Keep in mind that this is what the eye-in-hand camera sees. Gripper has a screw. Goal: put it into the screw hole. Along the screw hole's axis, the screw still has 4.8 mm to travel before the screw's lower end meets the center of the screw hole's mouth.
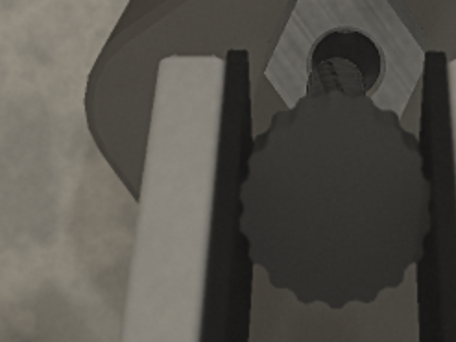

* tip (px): (335, 86)
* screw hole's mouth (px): (346, 65)
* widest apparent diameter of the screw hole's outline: 70 px
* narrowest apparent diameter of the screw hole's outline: 68 px
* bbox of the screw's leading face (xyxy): [307, 57, 364, 115]
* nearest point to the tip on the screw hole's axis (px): (346, 84)
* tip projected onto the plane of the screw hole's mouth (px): (336, 67)

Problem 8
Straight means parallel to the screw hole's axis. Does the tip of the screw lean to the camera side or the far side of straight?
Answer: It leans to the far side, by 7°.

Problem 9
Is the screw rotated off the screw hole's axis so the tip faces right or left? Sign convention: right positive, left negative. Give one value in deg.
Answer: 0

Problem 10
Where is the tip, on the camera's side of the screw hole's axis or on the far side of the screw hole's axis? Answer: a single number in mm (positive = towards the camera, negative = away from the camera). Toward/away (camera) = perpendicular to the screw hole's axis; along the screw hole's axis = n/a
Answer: -0.1
